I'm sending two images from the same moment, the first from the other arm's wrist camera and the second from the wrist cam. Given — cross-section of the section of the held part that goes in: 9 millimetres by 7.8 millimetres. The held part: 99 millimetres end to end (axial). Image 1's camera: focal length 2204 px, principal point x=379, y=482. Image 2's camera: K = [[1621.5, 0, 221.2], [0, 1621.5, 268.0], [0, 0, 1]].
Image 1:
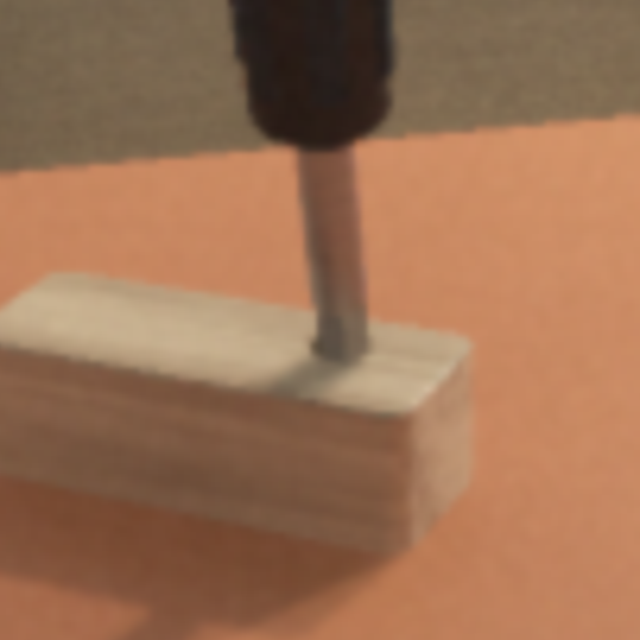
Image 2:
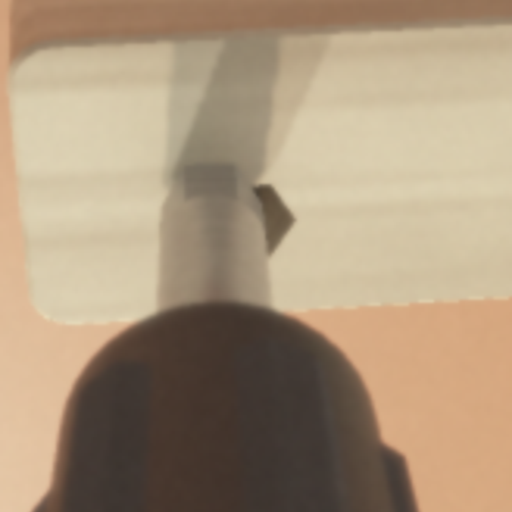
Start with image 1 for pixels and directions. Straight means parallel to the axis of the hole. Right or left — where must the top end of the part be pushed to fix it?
It must be pushed to the right.

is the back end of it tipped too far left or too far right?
left

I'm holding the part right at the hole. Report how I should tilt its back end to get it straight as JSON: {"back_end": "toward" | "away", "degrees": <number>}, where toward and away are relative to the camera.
{"back_end": "away", "degrees": 14.2}

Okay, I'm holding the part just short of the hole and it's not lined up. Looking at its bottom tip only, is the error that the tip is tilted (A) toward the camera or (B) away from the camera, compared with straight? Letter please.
B

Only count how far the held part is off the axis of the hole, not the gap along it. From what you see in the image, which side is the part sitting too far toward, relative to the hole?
The right

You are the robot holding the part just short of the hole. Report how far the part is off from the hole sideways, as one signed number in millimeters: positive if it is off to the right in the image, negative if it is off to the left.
+1.5 mm

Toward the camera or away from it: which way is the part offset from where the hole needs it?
Toward

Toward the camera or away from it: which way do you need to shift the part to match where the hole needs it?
Away

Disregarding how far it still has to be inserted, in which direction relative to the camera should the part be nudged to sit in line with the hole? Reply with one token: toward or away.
away
